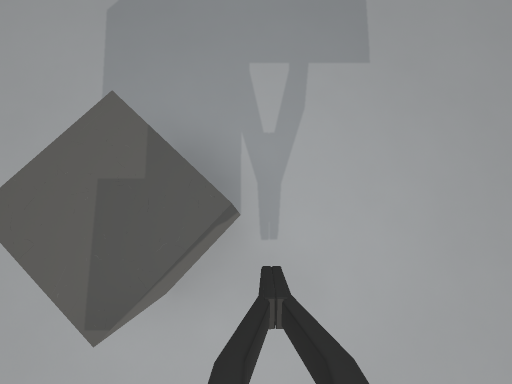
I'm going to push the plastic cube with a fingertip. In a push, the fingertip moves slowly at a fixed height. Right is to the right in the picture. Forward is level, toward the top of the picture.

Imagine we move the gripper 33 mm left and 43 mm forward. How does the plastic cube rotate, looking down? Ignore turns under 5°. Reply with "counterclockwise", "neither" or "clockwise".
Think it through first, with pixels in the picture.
The push goes from (271, 279) to (212, 200).
In the picture, it goes mostly up.
The center of mass is at (145, 213). Projected to the push's height, it's at (158, 215).
The push's line passes right of the center of mass.
Pushing up, right of the center of mass, turns it counterclockwise.
Answer: counterclockwise
